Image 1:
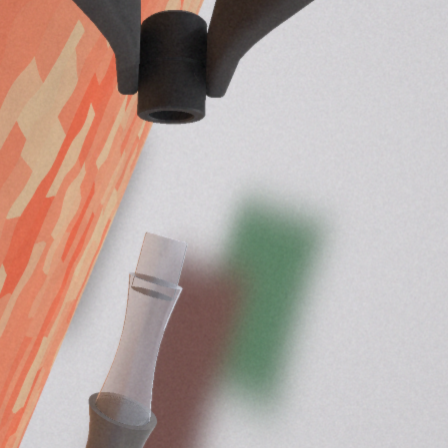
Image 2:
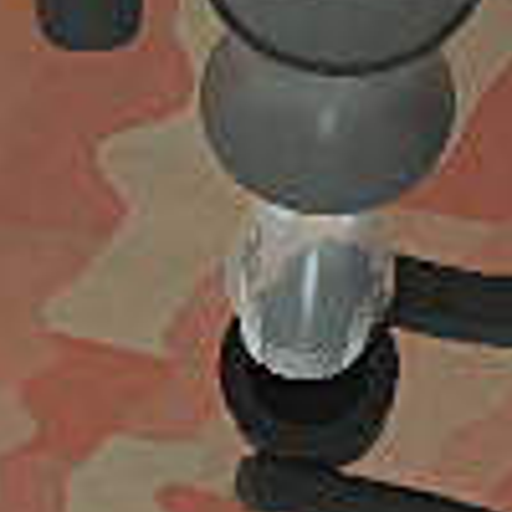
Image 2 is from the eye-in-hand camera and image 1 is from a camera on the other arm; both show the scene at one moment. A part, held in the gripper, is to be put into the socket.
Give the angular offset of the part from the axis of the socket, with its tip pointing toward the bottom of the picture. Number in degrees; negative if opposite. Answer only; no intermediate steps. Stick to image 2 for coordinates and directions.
12
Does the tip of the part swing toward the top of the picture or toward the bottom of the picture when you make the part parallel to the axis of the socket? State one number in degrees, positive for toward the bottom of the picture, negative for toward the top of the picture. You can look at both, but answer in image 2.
-12
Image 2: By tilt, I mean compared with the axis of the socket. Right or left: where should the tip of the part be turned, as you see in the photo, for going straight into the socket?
right
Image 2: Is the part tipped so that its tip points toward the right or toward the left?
Its tip points toward the left.
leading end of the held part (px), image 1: [166, 237]
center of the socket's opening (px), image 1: [170, 116]
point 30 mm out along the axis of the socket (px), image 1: [166, 241]
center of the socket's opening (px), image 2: [308, 366]
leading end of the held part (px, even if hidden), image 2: [304, 320]
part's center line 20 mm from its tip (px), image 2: [314, 220]
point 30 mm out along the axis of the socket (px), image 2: [303, 319]
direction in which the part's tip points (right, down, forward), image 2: [0.03, 0.33, 0.94]
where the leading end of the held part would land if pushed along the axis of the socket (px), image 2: [309, 366]
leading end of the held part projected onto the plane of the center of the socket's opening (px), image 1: [170, 116]
